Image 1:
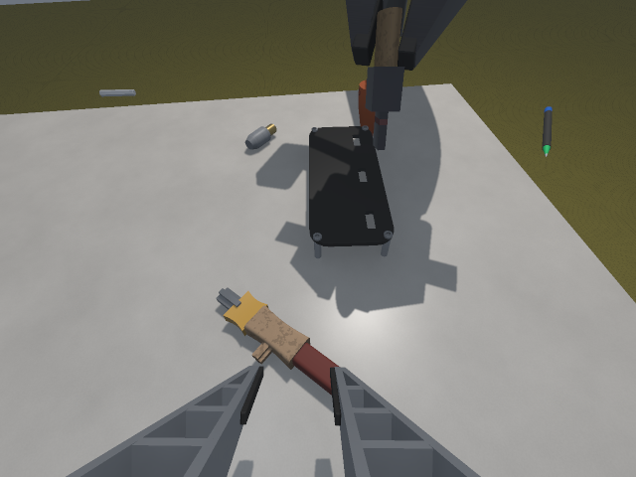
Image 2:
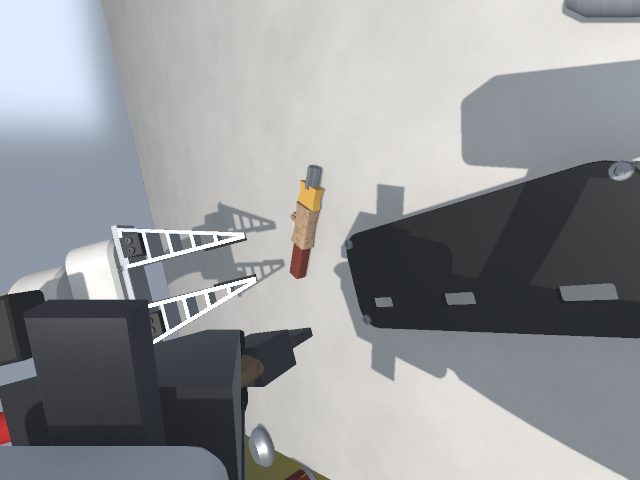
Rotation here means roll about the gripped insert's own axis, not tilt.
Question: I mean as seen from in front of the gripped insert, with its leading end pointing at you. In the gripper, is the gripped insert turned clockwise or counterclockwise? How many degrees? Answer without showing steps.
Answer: 21° clockwise
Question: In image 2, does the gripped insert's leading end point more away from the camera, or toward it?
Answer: away
